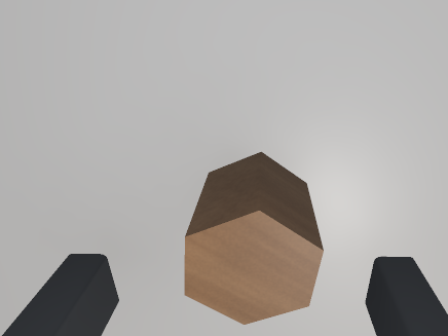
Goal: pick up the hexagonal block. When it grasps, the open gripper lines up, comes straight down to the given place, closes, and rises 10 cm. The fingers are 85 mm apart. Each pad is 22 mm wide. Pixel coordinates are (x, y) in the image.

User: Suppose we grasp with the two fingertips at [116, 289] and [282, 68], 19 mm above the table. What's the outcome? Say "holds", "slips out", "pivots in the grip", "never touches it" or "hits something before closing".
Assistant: slips out
